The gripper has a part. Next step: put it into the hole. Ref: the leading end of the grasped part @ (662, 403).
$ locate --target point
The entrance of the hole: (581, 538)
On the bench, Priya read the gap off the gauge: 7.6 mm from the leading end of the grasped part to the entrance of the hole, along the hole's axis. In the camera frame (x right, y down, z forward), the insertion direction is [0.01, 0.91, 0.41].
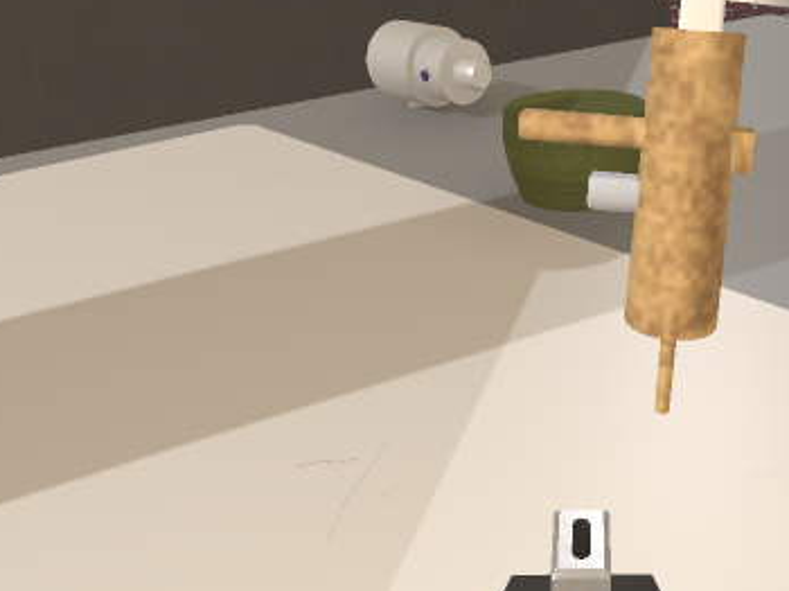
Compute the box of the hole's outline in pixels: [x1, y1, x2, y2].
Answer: [571, 518, 590, 558]
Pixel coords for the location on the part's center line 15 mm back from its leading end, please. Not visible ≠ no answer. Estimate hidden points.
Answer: (685, 168)
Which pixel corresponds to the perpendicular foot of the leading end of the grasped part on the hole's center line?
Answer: (580, 436)
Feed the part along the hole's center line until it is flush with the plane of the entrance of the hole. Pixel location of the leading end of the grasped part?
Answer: (659, 500)
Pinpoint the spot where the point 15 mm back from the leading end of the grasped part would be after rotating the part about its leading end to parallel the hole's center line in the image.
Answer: (669, 177)
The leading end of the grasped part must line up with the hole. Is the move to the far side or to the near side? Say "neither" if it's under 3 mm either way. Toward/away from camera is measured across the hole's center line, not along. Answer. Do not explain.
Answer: near side
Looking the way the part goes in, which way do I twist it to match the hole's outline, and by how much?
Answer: Counterclockwise, 6.0°
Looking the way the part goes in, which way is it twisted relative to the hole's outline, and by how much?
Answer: Clockwise, 6.0°
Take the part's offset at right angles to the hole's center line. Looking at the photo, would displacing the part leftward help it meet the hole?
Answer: Yes
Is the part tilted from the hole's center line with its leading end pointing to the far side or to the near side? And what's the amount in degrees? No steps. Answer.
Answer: 8.9° to the near side
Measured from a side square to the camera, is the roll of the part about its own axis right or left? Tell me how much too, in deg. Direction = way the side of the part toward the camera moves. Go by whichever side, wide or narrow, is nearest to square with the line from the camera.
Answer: 0.8° right
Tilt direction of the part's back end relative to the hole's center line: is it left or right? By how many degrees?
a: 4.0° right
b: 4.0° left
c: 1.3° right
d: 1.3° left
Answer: a
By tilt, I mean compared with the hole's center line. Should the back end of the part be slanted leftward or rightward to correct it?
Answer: It should be slanted leftward.
